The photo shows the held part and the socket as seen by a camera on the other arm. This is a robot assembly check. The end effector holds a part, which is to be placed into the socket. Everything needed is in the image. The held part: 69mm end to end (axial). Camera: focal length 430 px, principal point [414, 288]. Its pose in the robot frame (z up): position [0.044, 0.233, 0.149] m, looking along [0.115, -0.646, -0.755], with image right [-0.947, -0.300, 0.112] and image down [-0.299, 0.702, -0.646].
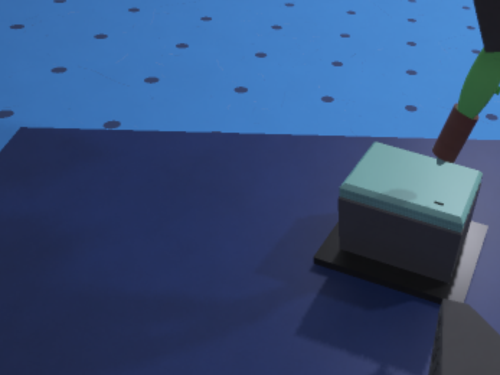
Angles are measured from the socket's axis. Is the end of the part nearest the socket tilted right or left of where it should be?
left
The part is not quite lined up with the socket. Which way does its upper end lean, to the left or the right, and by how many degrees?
To the right, 15°
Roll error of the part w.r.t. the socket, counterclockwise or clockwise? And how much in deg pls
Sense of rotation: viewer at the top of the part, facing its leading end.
Hard to tell from this view: somewhere between 12° clockwise and 42° counterclockwise. A closer look or another angle would help.
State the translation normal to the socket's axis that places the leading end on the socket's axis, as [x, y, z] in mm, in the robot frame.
[-4.6, 9.1, 0.0]
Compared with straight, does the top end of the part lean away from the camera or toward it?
toward
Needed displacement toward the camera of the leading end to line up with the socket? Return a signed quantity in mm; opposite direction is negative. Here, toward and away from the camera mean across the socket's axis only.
9.8
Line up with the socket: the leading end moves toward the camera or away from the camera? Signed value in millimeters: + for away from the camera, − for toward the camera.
-9.8
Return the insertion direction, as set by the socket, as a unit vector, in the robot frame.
[0.00, 0.00, -1.00]
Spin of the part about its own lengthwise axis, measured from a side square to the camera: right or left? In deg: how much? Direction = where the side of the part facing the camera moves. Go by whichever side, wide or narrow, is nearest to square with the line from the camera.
Unclear from this view: somewhere between 42° left and 12° right. I'd look again from closer, or from another side.
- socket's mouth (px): [439, 203]
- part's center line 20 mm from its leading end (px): [460, 123]
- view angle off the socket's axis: 53°
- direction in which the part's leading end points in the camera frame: [-0.36, 0.53, 0.77]
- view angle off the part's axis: 55°
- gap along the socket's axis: 11.2 mm
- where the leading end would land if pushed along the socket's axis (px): [434, 187]
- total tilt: 16°
